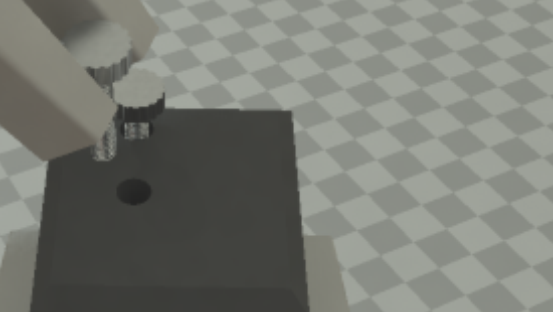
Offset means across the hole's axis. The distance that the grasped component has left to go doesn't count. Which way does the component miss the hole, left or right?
left

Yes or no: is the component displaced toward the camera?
No

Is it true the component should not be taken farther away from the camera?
Yes

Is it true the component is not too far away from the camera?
No

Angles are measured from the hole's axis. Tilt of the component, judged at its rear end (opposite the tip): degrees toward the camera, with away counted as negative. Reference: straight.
4°
